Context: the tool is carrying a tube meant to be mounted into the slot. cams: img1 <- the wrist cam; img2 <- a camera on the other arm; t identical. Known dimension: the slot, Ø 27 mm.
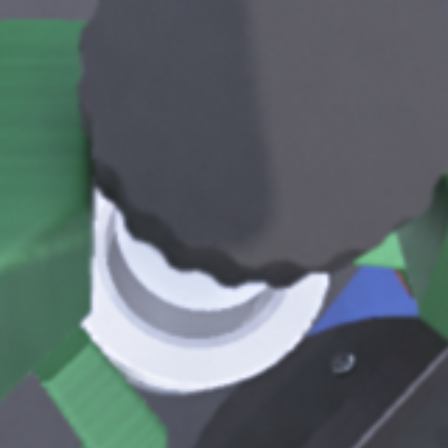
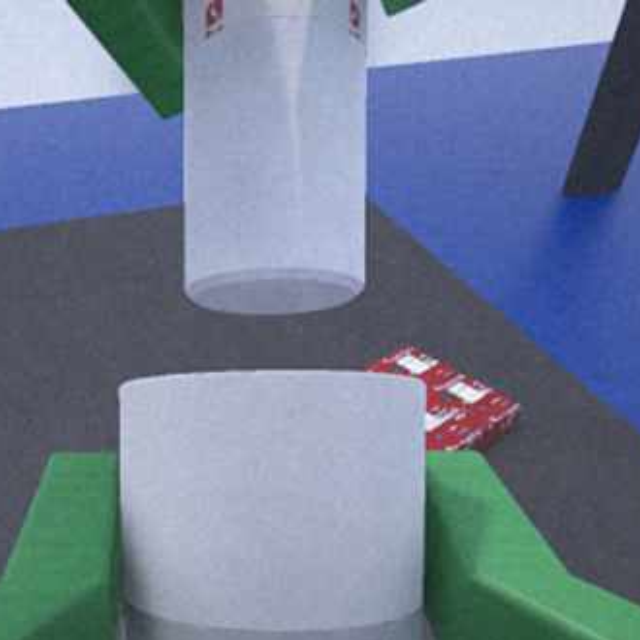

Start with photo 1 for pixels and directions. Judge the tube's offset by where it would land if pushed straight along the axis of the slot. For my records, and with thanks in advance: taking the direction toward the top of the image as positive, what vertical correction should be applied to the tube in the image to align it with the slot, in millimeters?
-1 mm
